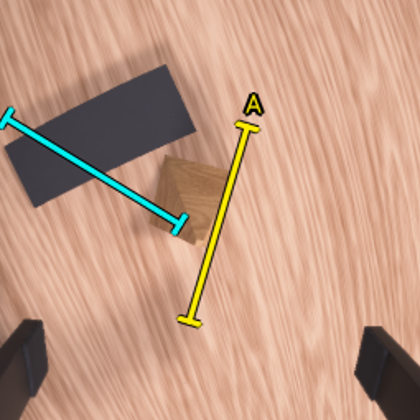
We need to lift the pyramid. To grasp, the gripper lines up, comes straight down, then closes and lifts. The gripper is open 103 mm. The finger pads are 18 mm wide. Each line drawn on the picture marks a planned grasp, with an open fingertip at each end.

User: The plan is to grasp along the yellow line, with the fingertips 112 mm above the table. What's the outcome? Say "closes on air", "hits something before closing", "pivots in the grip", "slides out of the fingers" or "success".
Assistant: success
